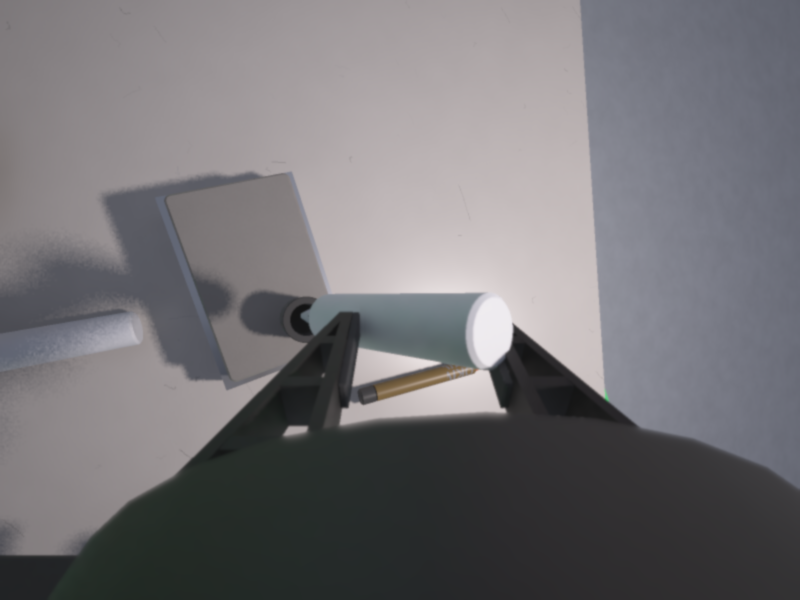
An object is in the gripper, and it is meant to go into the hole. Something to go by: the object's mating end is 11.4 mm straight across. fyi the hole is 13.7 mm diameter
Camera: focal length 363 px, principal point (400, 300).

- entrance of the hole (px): (306, 319)
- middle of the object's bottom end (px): (303, 315)
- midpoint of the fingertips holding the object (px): (419, 322)
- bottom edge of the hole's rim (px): (306, 336)
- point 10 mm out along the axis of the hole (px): (310, 320)
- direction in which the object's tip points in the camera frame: [-0.67, -0.01, 0.74]
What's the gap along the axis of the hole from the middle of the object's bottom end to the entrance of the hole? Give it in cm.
Can't tell exactly from nearly end-on: about 0.90 to 2.60 cm. A look from the side would settle it.
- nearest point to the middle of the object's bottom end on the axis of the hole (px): (311, 321)
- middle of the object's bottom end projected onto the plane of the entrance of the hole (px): (299, 314)
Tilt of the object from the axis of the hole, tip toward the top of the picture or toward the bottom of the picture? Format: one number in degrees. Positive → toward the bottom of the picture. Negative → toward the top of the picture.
-1
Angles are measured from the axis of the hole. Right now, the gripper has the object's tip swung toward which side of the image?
Left
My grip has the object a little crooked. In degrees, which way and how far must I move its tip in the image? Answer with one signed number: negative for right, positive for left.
-21°
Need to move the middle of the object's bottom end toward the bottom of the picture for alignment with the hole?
yes
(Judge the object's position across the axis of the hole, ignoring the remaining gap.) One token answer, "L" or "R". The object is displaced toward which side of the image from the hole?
L
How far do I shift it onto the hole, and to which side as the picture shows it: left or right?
2.9 mm to the right
